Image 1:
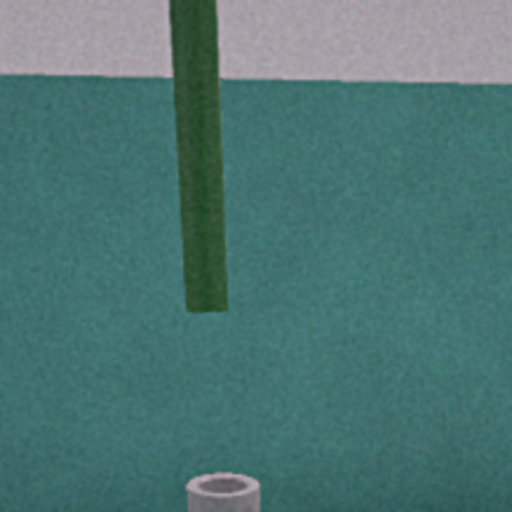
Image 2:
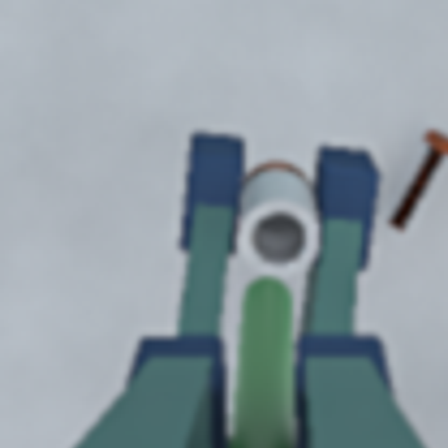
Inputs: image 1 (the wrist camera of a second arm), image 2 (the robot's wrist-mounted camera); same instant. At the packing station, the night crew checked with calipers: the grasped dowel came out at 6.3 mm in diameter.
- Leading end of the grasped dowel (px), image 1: x=206, y=310
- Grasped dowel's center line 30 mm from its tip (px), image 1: x=196, y=74
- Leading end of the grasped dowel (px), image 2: x=267, y=300
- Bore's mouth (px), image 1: x=223, y=484
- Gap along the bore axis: 26.5 mm
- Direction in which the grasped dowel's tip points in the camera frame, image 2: [0.02, -0.32, 0.95]
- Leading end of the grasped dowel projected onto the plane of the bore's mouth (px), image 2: x=264, y=240
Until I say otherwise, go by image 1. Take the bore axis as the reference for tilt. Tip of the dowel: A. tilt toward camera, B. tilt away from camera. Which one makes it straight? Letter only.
B
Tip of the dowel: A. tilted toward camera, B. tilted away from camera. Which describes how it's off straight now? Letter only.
A
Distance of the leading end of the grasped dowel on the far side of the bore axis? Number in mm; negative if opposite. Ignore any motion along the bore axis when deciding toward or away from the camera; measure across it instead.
-0.4
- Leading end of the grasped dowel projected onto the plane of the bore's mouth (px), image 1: x=209, y=485
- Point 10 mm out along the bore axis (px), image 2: x=281, y=260
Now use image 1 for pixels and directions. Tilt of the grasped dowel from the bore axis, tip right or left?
Right
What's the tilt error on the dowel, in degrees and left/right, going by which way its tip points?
2° right
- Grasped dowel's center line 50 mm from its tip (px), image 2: x=261, y=440
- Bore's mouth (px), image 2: x=279, y=239
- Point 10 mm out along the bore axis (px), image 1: x=222, y=422
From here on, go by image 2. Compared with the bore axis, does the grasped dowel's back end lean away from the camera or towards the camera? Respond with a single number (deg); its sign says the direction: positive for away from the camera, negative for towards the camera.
-3
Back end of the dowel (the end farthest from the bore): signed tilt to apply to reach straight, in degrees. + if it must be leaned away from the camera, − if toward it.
3°
